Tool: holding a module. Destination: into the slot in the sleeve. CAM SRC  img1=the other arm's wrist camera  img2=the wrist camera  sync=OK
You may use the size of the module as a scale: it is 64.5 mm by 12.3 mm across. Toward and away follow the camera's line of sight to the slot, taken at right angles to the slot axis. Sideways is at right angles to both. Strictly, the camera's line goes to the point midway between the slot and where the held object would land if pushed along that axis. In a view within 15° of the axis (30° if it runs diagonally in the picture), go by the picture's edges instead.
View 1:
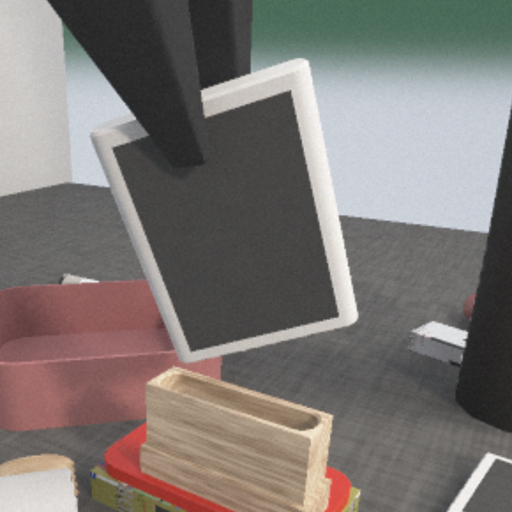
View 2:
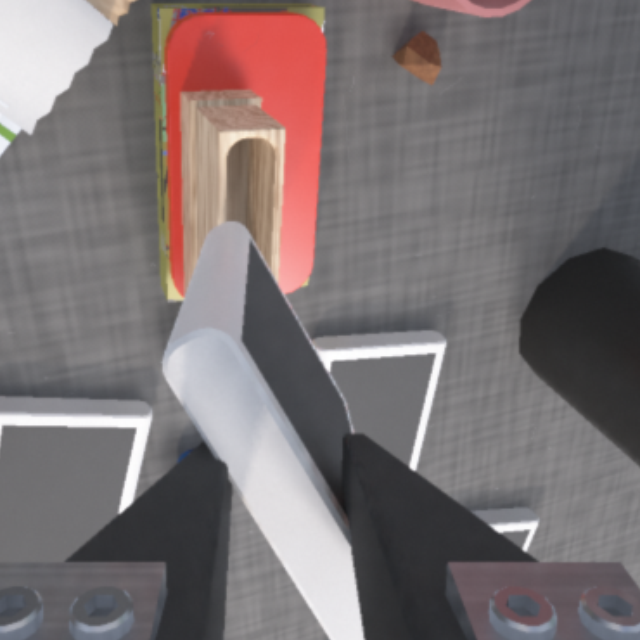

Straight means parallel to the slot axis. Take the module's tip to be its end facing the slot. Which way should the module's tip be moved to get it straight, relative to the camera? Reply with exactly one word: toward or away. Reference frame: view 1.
toward

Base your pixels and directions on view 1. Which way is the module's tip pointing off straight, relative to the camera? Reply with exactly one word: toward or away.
away

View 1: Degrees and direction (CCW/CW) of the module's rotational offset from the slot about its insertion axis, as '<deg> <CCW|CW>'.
29 CCW

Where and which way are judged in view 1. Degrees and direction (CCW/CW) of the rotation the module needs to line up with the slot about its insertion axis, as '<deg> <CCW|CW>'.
29 CW

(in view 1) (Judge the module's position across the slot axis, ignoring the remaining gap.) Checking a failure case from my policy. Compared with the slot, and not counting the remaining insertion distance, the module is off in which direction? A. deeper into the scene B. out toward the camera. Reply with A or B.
B

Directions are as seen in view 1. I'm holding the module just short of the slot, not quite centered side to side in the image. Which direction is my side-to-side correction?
Leftward.

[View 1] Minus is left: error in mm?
9.8 mm

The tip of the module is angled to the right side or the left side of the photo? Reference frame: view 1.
It is angled to the right side.

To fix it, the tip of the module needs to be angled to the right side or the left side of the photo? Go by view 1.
It needs to be angled to the left side.

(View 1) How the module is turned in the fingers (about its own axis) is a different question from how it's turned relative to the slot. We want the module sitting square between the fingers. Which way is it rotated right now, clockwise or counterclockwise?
Right now it's rotated counterclockwise, by 29°.

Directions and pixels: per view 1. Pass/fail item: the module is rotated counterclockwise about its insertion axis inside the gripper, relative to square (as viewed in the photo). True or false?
True
